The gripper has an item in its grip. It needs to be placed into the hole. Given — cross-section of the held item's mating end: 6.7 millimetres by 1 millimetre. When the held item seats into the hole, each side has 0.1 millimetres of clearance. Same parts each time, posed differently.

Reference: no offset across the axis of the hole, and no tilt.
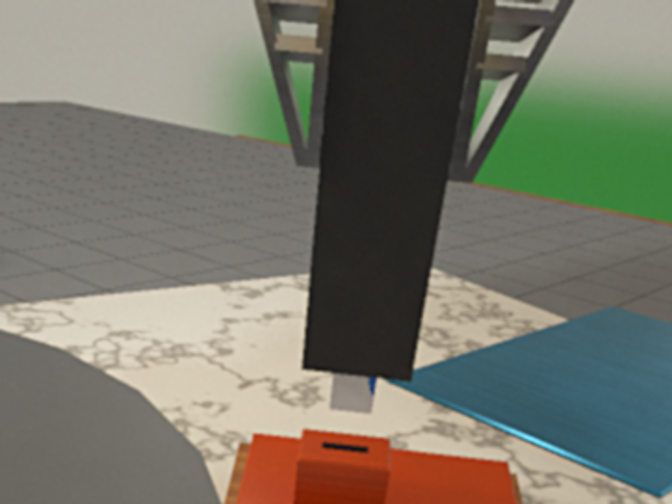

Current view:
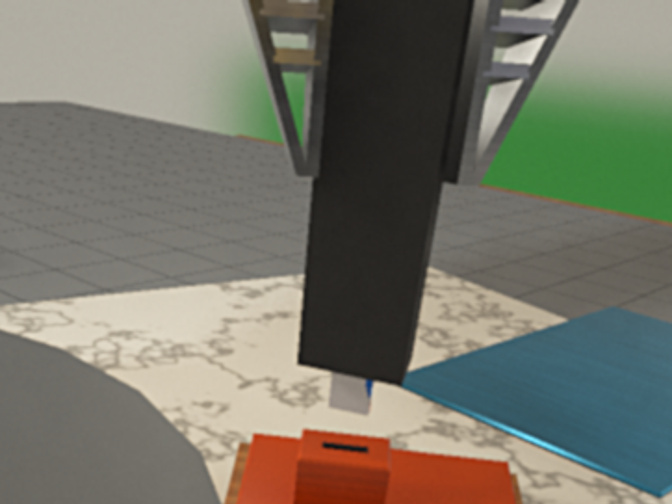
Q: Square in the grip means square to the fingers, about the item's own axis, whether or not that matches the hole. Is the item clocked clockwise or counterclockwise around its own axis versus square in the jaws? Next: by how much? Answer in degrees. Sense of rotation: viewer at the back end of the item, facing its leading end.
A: clockwise, 19 degrees
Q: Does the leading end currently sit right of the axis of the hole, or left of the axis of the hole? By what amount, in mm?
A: 0 mm
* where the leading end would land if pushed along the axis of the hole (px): (344, 439)
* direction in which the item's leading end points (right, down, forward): [-0.07, 0.81, 0.58]

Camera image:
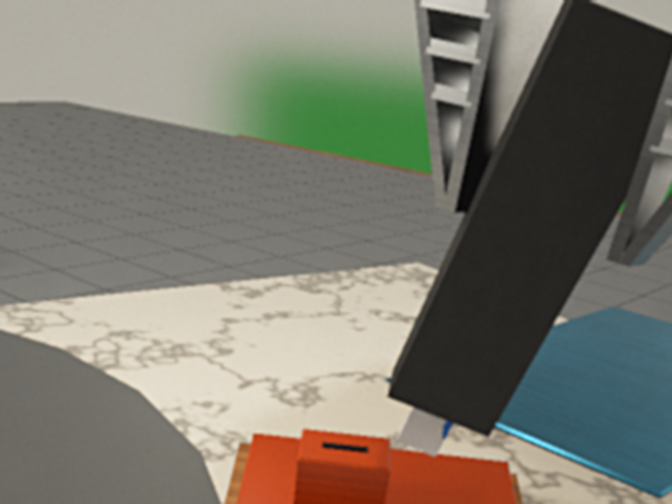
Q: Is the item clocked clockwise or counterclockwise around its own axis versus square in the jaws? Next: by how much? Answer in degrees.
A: counterclockwise, 26 degrees
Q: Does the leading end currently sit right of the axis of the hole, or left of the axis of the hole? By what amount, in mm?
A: right, 11 mm
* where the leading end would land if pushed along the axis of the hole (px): (413, 461)
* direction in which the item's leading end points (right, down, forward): [-0.31, 0.77, 0.56]

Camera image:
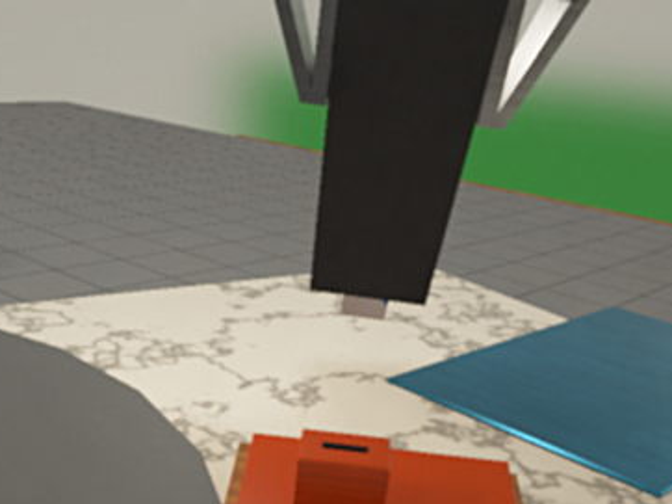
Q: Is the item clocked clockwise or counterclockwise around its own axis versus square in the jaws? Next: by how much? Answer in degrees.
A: 0 degrees
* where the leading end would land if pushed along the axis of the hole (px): (346, 435)
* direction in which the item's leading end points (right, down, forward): [-0.04, 0.53, 0.85]

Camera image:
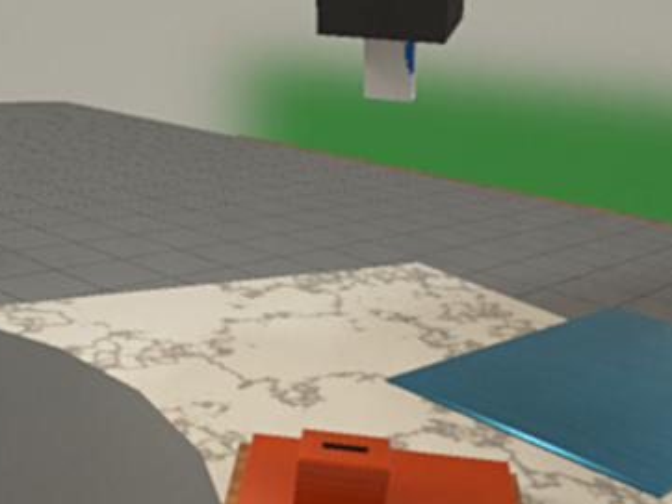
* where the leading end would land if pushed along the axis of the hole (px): (345, 424)
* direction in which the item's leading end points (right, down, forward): [0.06, 0.72, 0.70]

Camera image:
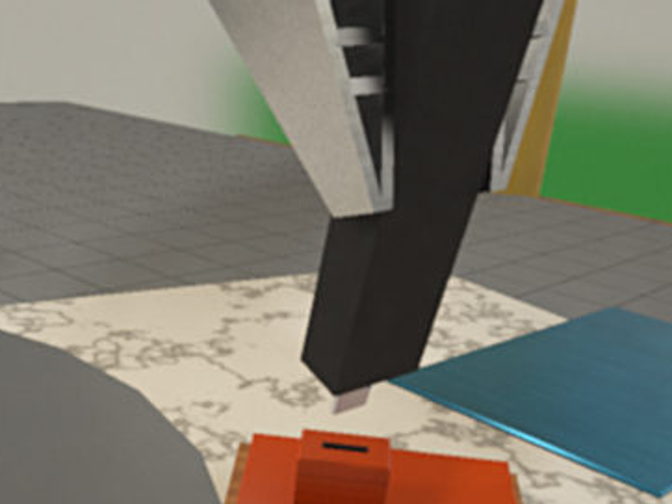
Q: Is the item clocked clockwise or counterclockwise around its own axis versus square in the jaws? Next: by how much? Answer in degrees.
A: 0 degrees
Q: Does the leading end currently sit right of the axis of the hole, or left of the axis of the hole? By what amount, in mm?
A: 0 mm
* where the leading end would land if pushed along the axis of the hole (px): (343, 437)
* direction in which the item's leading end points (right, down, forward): [-0.15, 0.71, 0.69]
